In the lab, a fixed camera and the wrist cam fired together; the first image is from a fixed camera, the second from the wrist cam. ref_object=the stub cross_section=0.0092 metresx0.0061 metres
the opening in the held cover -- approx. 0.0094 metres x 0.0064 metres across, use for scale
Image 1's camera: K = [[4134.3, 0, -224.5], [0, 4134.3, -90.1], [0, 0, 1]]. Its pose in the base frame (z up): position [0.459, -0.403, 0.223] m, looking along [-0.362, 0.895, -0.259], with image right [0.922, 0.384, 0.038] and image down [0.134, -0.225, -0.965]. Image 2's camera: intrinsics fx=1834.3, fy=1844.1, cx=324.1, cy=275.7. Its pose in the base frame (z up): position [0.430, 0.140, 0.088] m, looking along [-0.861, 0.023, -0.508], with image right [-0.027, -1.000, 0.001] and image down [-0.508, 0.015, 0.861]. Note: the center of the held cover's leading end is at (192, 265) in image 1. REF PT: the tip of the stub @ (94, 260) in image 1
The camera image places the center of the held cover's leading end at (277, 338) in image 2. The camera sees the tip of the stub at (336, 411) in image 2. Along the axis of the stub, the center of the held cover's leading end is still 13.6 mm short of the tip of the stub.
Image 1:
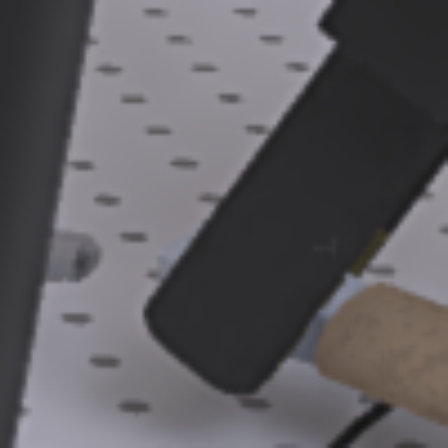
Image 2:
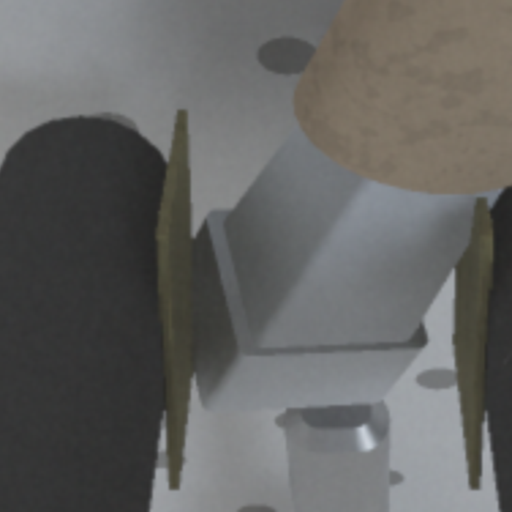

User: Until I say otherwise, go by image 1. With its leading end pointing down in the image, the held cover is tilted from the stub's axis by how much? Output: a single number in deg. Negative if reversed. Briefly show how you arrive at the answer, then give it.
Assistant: Leading end at (192, 265)
30 mm back along its center line: (357, 330)
If it were straight, that would be at (393, 299)
The difference has a component of 36.5 px down in the image
At about 7.07 px/mm, that's 36.5 / 7.07 = 5.2 mm
Its rear end leans asin(5.2 / 30) = 10° that way, so its leading end points up in the image
So: -10
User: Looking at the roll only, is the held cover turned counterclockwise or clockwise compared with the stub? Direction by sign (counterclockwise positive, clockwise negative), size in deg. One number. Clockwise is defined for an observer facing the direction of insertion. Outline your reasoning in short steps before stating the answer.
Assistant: Across its leading end, its midline runs from (190, 228) to (194, 301)
Matched to the stub, that would run from (196, 225) to (188, 304)
So it's rolled about 14° counterclockwise
So: 14
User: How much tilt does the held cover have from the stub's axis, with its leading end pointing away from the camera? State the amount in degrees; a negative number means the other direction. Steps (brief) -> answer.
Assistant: If it were straight, the held cover would be seen about 75° from end-on
It's seen about 56° from end-on
Its rear end leans 75 - 56 = 19° toward the camera, so its leading end points away from the camera
So: 19
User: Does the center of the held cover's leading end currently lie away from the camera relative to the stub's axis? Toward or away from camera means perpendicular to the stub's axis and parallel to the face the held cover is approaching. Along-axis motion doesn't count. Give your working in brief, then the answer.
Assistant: Image 1: leading end at (192, 265), stub at (94, 260)
Image 2: leading end at (277, 338), stub at (336, 411)
Let g be the gap along the axis, d the offset away from image 1's camera, and s the offset downward in image 1
s ≈ -1.8 mm
In image 1 it looks 14.2 mm out along the axis: 0.96 g + 0.28 d = 14.2
In image 2 it looks -4.4 mm across the axis (right is positive): -0.92 d + 0.38 s = -4.4
Solving: g = 13.6 mm, d = 4.0 mm
So: yes
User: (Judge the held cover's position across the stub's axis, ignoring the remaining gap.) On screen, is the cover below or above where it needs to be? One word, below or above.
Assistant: above
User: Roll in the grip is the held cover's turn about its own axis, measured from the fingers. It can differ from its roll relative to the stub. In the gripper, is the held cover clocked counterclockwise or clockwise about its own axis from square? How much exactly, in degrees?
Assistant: counterclockwise, 15 degrees
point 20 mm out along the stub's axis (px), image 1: (226, 283)
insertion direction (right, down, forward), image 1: [-0.92, -0.13, 0.36]
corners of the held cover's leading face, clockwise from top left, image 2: (169, 272), (346, 268), (385, 404), (201, 415)
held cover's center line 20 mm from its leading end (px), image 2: (372, 199)
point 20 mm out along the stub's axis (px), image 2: (330, 293)
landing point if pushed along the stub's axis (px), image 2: (285, 415)
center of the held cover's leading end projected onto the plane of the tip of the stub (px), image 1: (103, 249)
